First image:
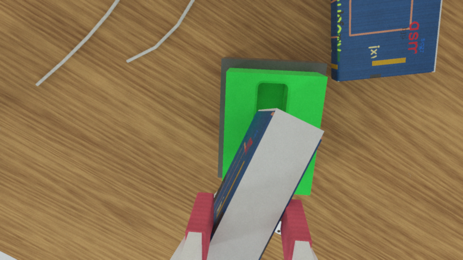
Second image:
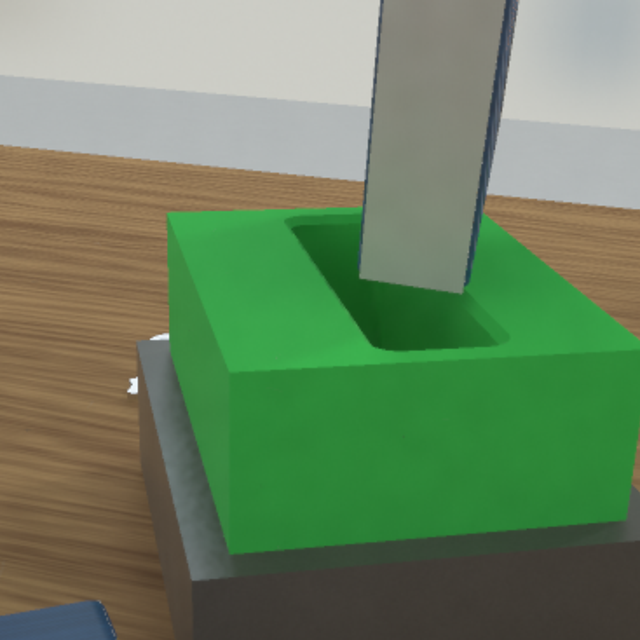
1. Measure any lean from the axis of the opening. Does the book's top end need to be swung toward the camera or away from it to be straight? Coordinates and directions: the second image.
The top end needs to be swung away from the camera.
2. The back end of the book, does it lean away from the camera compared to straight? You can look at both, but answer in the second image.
No
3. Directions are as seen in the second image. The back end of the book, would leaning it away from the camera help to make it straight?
Yes
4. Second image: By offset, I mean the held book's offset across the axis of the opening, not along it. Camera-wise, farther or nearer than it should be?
Farther
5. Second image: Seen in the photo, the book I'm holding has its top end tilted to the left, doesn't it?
No
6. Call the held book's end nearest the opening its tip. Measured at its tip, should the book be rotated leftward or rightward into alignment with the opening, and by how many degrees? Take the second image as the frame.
Rightward, 3°
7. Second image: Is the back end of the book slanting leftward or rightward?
It slants rightward.
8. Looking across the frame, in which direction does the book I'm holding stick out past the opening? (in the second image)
To the right.
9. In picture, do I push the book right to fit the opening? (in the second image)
No
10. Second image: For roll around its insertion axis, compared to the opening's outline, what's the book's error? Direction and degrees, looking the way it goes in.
Clockwise 23°
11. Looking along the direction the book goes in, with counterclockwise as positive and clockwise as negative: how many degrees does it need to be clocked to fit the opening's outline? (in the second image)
23°
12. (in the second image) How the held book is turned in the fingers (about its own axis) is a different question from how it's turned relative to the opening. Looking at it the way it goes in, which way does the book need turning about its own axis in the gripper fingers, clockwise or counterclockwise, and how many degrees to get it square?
22° counterclockwise
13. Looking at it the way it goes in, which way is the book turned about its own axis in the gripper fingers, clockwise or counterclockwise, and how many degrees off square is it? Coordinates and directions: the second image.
22° clockwise
